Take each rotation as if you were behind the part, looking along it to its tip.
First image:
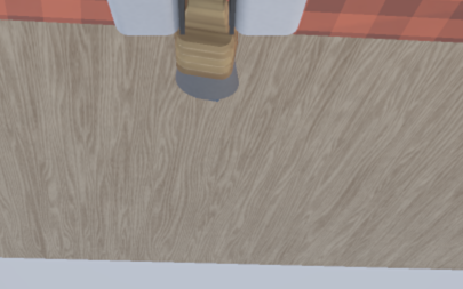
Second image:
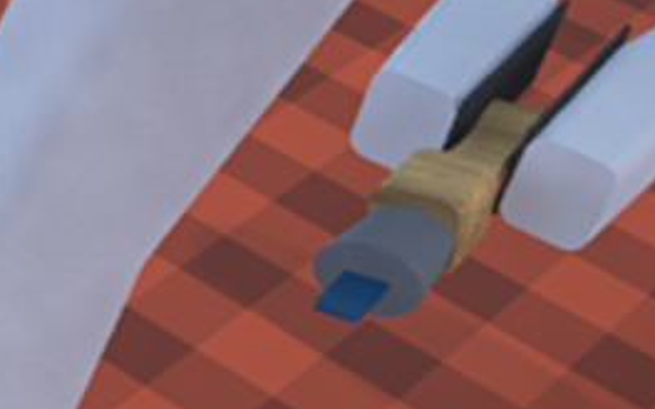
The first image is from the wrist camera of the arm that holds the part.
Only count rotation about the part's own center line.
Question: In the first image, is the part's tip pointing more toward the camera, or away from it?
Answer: Away
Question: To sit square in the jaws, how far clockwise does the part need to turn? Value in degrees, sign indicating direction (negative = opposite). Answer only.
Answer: -10
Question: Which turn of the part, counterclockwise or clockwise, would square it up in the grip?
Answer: Counterclockwise
